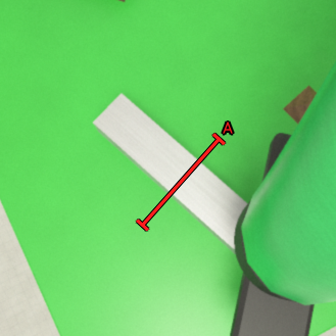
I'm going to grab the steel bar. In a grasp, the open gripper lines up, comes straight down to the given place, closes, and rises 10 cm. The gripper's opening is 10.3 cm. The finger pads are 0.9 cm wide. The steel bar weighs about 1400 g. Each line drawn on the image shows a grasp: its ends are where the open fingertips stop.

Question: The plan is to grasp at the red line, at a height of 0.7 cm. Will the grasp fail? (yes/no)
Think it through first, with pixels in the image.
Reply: Open fingertips: [142, 225] and [218, 139]
Way in: clear.
The fingers overlap it by 2.2 cm from their tips.
Width at the pads: 3.6 cm
Once gripped, the pads press on it head-on.
Weight: about 1400 g
Center of mass: [180, 175], 0.3 cm horizontally from the middle of where it's gripped
The pads can hold that.
Answer: no
